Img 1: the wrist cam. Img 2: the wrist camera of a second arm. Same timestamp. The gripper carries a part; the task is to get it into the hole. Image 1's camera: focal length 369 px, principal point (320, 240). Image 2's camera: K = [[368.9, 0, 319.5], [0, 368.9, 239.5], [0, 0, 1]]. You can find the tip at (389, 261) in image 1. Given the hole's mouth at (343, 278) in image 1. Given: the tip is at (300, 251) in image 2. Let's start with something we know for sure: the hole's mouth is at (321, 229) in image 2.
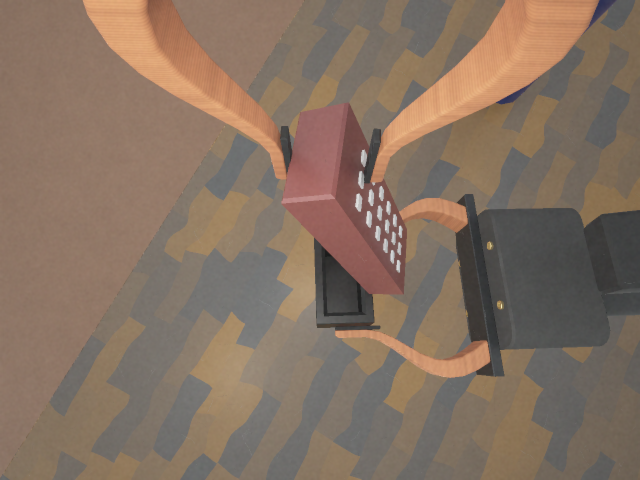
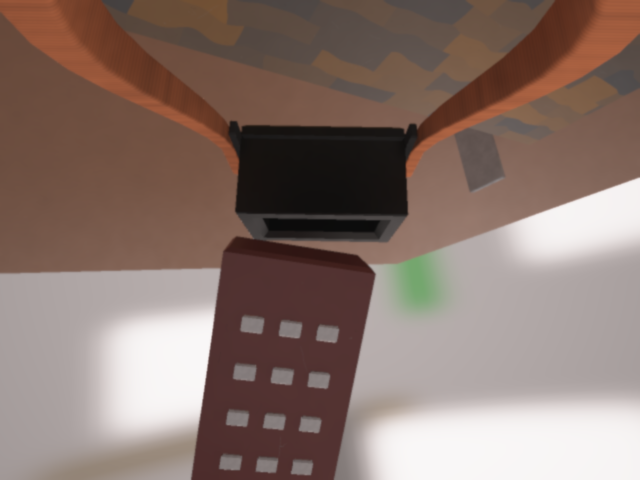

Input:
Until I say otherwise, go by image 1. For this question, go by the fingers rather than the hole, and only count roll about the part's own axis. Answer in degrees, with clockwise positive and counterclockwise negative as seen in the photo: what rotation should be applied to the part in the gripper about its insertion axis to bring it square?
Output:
-6°
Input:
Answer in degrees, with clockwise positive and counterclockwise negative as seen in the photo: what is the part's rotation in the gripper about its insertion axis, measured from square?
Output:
+6°
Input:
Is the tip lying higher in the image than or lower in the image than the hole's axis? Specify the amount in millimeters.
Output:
higher, 6 mm
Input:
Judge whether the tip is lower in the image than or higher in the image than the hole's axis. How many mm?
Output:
higher, 6 mm
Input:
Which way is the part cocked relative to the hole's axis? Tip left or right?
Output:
right
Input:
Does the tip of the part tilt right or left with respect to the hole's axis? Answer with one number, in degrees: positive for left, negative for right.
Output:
-23
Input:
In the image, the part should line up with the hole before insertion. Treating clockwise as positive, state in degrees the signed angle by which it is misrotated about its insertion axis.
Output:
+9°
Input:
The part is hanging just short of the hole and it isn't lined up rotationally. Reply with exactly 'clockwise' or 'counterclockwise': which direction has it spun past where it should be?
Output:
clockwise
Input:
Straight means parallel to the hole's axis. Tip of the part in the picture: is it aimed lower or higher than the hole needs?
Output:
lower
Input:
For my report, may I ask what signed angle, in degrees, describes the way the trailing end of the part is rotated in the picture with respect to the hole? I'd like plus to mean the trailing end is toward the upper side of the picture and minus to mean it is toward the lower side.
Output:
+8°
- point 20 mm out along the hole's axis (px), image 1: (345, 270)
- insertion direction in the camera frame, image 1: [0.01, 0.30, 0.95]
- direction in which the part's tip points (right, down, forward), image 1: [0.39, 0.41, 0.82]
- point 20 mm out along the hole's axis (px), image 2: (320, 291)
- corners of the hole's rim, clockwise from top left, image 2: (259, 219), (383, 222), (374, 238), (268, 236)
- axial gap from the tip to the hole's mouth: 13 mm
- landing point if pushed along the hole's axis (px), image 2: (301, 204)
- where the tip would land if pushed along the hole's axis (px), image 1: (385, 267)
